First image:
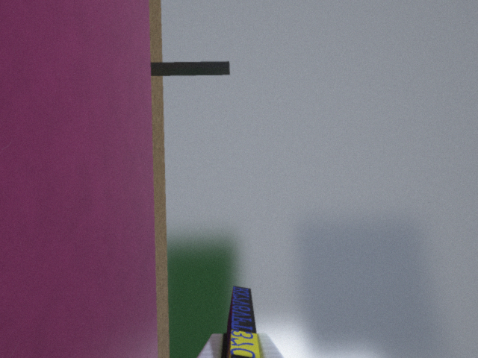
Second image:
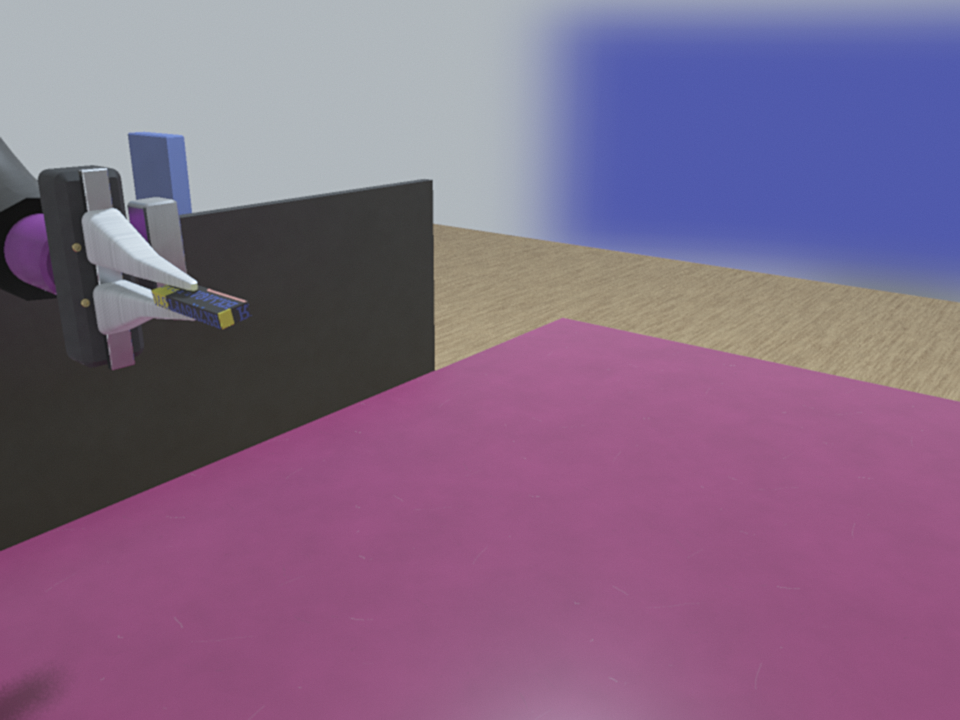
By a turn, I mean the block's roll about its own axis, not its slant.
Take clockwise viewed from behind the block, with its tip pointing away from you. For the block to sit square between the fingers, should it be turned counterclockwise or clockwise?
Counterclockwise

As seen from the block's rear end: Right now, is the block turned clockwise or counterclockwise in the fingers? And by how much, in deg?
Clockwise, 10.1°

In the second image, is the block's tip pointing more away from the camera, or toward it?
Toward

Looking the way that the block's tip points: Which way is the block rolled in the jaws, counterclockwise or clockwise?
Clockwise
